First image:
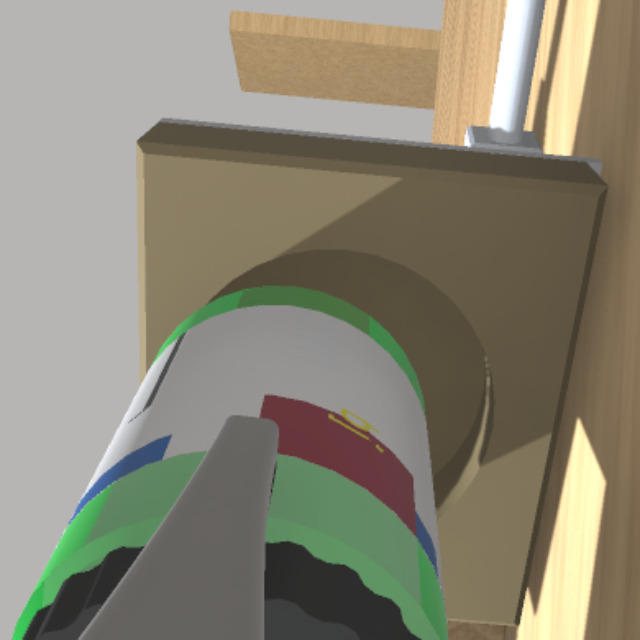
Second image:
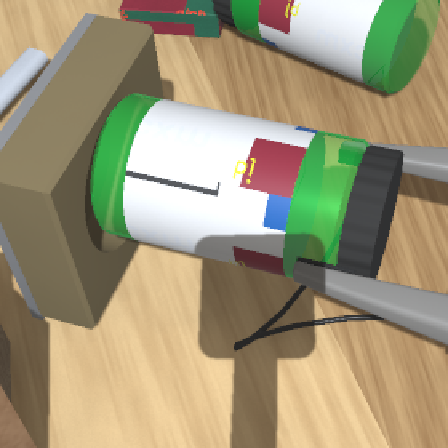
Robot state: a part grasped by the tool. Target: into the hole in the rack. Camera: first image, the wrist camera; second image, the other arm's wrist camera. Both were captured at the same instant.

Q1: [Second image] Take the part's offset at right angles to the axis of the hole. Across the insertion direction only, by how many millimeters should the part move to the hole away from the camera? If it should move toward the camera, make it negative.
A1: +8.3 mm

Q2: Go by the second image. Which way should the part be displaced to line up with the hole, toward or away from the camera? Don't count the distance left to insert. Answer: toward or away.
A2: away
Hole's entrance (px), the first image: (332, 413)
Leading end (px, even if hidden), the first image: (284, 423)
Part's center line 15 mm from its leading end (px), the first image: (278, 455)
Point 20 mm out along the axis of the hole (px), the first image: (328, 455)
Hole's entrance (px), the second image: (122, 175)
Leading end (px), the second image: (121, 163)
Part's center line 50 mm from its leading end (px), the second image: (242, 190)
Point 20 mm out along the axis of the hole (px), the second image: (168, 185)
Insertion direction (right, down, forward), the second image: [-0.95, -0.24, 0.21]
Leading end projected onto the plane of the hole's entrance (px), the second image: (116, 162)
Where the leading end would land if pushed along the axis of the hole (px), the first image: (285, 419)
